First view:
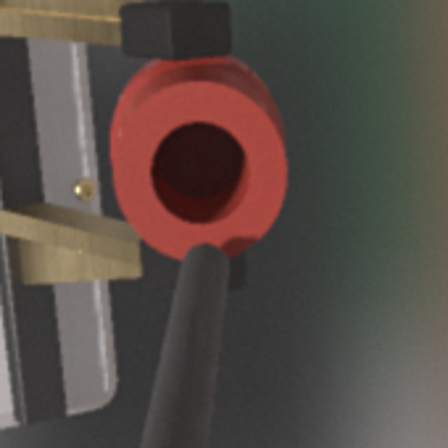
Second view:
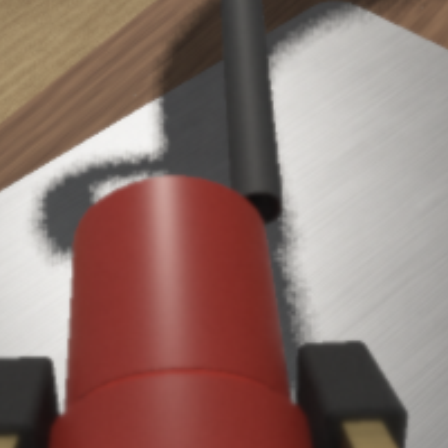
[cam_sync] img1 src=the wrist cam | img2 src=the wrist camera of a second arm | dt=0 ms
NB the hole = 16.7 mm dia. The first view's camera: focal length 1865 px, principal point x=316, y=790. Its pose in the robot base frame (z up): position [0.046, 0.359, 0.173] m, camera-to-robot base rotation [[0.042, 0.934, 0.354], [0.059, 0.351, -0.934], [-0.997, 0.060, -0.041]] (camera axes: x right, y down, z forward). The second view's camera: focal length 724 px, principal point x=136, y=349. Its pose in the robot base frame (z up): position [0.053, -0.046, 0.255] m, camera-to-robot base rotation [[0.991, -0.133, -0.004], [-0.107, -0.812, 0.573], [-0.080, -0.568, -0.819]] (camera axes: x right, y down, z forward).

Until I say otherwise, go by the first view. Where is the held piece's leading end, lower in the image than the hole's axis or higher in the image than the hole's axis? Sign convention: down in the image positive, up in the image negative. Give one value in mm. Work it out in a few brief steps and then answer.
Leading end at x=205, y=267, hole at x=200, y=173
Gap along the axis ≈ 7.3 mm
Pushed straight in, it lands at x=205, y=258
Its miss has a component of 85.5 px down in the image
Scale that way ≈ 6.09 px/mm
Offset = 85.5 / 6.09 = 14.0 mm
=> 14.0
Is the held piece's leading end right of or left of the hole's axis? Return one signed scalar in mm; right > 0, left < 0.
0.4
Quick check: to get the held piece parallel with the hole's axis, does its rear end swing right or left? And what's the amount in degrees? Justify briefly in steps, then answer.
Leading end at x=205, y=267
50 mm back along its center line: x=191, y=347
If it were straight, that would be at x=211, y=332
The difference has a component of 19.8 px left
At about 6.96 px/mm, that's 19.8 / 6.96 = 2.8 mm
Its rear end leans asin(2.8 / 50) = 3° that way, so its leading end points right
=> right, 3°
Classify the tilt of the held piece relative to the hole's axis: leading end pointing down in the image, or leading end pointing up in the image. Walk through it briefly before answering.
Leading end at x=205, y=267
50 mm back along its center line: x=191, y=347
If it were straight, that would be at x=211, y=332
The difference has a component of 15.2 px down in the image
At about 6.98 px/mm, that's 15.2 / 6.98 = 2.2 mm
Its rear end leans asin(2.2 / 50) = 3° that way, so its leading end points up in the image
=> up
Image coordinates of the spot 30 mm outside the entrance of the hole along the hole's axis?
x=202, y=201
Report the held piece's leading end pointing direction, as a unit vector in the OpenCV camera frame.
[-0.01, -0.48, 0.88]
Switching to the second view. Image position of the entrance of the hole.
x=169, y=250
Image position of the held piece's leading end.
x=257, y=209
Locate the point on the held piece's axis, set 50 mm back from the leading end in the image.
x=242, y=13
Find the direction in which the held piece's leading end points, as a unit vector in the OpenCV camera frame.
[-0.03, 0.85, -0.52]
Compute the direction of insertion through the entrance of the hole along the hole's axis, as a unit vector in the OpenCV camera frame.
[0.01, 0.82, -0.57]
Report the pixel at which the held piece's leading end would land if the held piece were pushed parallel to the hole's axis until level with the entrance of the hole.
x=262, y=243
